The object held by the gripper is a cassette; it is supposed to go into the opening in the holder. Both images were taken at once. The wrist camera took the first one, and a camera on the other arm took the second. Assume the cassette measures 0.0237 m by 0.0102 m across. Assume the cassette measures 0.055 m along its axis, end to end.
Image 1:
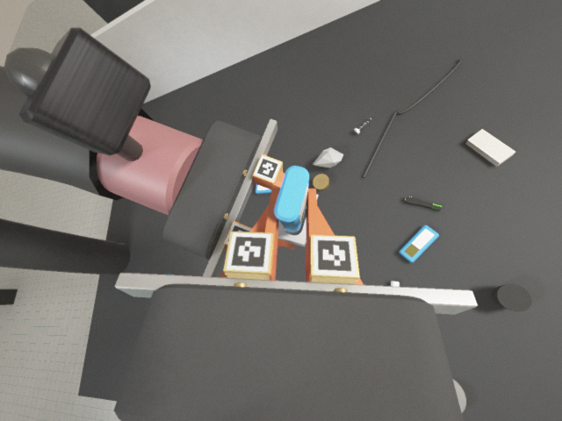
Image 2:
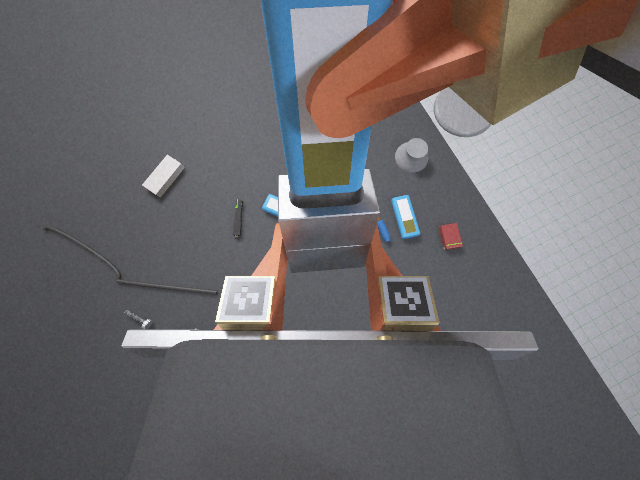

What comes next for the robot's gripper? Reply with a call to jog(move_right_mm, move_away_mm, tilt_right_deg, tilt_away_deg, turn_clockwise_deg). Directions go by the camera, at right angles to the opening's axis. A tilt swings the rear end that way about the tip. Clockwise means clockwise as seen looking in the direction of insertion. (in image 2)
jog(0.3, 0.4, 0, 0, 0)
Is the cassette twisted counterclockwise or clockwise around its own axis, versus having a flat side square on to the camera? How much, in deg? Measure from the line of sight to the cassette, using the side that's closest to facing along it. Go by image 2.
6° counterclockwise
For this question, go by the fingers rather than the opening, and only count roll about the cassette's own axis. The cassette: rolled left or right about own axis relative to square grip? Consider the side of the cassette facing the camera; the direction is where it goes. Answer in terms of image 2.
Left
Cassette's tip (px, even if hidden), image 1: (295, 213)
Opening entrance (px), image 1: (296, 215)
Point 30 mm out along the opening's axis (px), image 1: (294, 206)
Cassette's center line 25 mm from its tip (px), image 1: (294, 206)
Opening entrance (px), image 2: (326, 192)
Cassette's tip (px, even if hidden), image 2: (325, 184)
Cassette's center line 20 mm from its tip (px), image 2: (325, 134)
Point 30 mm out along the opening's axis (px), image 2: (327, 115)
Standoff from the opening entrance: 4.5 mm
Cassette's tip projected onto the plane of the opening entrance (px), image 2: (325, 193)
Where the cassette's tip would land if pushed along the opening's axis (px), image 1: (296, 214)
